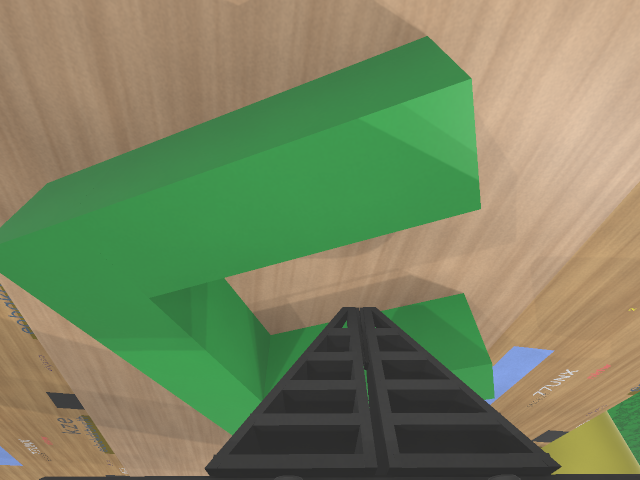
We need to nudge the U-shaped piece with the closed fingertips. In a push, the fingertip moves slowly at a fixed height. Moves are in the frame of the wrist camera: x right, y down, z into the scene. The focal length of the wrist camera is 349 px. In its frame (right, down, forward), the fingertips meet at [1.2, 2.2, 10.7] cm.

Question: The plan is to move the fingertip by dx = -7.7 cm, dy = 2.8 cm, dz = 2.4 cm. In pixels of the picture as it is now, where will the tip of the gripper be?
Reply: [146, 372]

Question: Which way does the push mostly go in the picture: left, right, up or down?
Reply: left

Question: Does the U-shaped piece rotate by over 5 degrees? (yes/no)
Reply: no

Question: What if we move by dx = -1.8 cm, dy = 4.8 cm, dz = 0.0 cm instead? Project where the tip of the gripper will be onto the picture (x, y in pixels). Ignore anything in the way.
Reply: [298, 469]

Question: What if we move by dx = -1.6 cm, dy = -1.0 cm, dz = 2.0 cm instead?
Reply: [309, 273]
